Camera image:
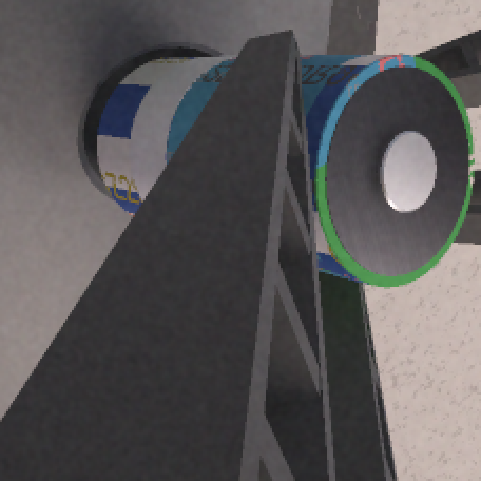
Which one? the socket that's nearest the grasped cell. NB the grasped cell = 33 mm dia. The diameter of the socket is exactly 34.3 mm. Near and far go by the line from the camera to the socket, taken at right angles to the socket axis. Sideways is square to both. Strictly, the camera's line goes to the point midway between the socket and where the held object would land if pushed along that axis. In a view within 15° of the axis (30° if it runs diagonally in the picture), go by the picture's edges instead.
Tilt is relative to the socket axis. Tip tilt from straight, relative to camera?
9° away from the camera.

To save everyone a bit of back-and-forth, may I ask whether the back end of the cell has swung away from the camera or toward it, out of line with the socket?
Toward

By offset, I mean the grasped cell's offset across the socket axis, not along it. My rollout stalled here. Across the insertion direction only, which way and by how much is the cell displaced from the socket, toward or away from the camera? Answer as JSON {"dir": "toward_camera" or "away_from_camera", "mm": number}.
{"dir": "toward_camera", "mm": 1.8}

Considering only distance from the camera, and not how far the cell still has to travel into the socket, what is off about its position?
It is too close to the camera

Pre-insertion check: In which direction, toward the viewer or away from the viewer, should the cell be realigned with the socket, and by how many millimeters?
Away from the viewer, 1.8 mm

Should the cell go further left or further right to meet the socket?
right

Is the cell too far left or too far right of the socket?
left

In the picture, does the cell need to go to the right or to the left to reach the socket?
It needs to go to the right.

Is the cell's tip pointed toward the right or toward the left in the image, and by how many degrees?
Toward the left, 22°

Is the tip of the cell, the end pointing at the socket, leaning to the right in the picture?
No
